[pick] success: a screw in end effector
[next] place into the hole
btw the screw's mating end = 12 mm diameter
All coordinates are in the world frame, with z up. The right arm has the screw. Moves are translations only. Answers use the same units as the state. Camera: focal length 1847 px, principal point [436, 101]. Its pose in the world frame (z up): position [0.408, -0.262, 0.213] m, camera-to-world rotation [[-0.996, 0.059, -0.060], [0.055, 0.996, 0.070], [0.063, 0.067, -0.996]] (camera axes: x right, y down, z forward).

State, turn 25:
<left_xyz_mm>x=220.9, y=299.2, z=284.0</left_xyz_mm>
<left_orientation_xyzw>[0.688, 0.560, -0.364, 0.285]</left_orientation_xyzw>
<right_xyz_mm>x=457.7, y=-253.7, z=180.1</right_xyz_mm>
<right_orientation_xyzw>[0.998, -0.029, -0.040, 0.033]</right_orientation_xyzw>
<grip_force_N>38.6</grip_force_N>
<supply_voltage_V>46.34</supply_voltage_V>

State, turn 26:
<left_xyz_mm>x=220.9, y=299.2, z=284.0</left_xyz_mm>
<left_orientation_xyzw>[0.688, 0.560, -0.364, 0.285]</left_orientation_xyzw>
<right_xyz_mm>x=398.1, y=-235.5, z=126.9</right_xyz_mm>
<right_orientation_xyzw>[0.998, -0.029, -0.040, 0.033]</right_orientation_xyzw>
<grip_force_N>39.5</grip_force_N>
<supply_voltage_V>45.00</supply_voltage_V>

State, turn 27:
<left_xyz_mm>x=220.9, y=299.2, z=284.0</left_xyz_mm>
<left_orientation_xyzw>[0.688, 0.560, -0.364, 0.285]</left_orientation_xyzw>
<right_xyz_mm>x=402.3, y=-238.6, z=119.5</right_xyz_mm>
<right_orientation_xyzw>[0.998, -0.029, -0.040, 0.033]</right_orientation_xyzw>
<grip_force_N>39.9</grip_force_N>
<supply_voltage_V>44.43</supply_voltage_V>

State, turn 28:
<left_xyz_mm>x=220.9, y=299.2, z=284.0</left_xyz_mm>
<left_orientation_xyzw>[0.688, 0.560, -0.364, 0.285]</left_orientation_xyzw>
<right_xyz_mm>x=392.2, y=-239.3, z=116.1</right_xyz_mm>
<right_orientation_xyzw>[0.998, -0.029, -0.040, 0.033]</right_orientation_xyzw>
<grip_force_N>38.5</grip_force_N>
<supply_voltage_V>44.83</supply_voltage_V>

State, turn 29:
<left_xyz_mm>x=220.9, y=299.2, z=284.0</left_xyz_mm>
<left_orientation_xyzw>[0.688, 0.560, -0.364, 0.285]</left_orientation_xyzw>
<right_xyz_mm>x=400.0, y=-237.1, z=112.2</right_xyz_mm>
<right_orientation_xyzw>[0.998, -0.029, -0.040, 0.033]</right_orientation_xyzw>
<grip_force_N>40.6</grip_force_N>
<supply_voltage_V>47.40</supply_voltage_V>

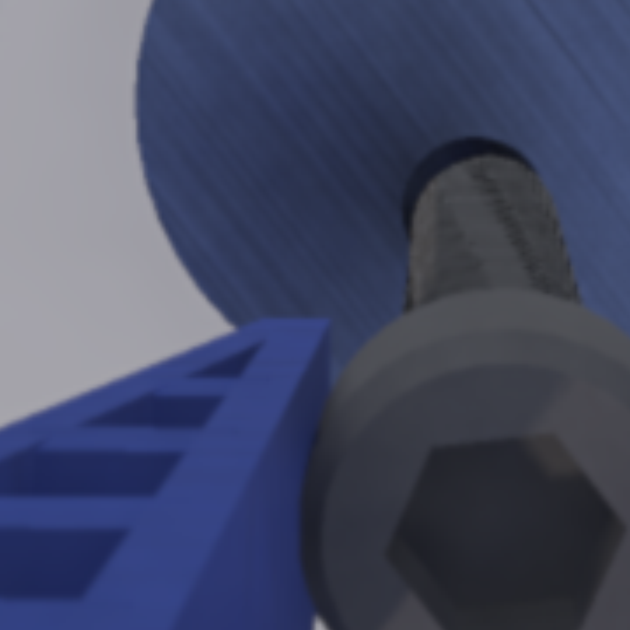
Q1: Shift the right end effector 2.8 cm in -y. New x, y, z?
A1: x=400.0, y=-265.1, z=112.2
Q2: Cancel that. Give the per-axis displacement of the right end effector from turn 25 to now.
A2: x=-57.7, y=16.6, z=-67.9
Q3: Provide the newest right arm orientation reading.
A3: [0.998, -0.029, -0.040, 0.033]
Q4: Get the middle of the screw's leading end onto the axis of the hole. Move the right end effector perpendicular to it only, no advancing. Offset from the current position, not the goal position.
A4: x=0.0, y=0.0, z=0.0
